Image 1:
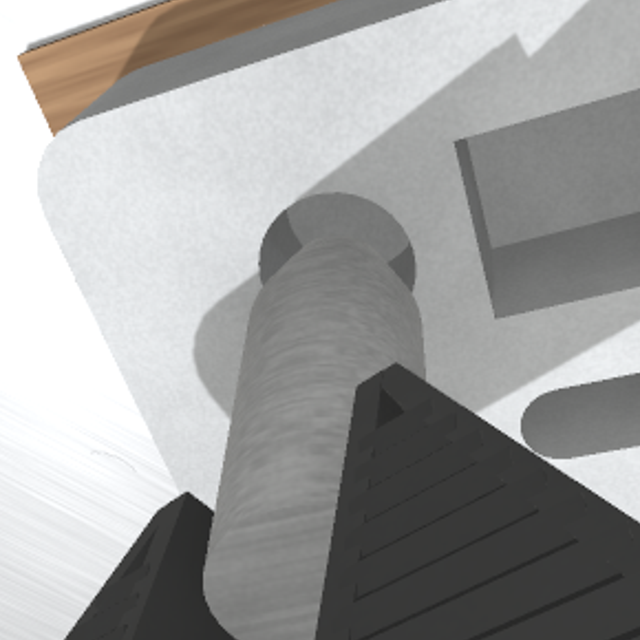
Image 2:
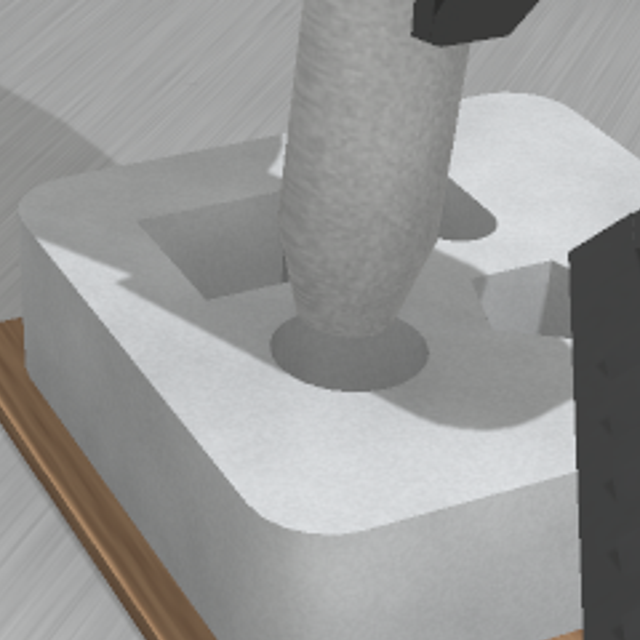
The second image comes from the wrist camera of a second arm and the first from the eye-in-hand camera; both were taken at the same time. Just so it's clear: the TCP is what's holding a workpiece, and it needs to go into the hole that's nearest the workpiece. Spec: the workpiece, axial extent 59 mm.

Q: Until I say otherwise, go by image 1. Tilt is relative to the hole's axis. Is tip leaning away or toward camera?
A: toward

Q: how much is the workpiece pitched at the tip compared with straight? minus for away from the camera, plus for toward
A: +4°

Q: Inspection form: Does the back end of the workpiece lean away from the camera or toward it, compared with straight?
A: The back end leans 4° away from the camera.

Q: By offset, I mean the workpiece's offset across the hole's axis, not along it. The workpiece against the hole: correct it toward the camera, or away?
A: away

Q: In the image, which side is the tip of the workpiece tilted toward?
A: Left

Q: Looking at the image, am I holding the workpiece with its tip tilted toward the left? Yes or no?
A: Yes

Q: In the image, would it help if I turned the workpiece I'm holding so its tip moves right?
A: Yes
